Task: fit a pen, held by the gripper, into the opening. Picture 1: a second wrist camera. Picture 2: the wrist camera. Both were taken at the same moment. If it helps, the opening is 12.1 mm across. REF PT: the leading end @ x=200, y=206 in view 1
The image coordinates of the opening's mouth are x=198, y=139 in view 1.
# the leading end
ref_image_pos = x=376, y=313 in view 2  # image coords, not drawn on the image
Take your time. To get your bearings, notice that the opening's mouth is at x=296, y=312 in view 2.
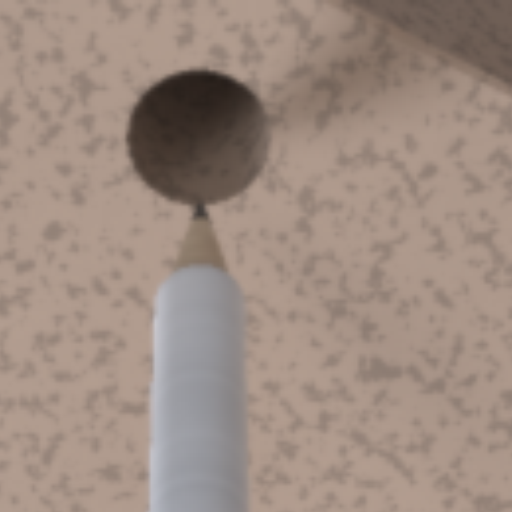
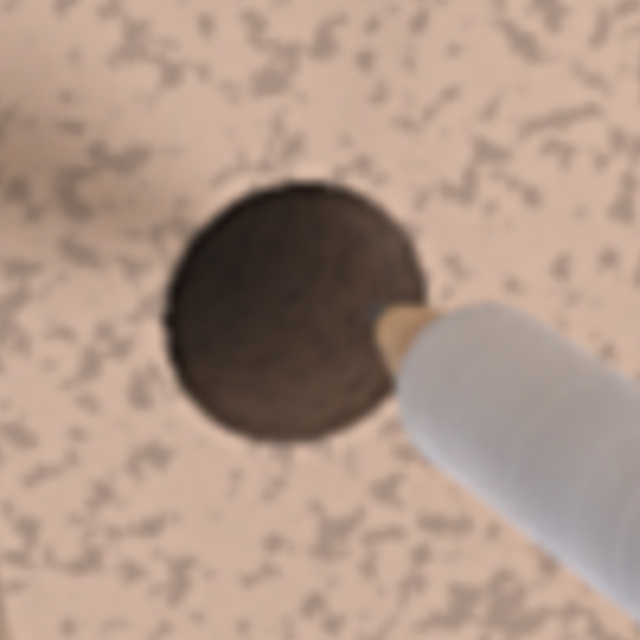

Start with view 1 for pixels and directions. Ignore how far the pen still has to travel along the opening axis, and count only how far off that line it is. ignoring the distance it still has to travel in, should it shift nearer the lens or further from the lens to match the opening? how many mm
nearer the lens, 2.0 mm
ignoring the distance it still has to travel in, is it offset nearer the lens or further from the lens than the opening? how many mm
further from the lens, 2.0 mm
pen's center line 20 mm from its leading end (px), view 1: x=200, y=349
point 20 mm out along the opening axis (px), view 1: x=199, y=274
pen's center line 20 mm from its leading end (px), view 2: x=528, y=420
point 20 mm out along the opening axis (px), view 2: x=434, y=414
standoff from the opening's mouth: 6.8 mm
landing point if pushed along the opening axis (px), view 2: x=331, y=281
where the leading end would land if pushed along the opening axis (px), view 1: x=200, y=162
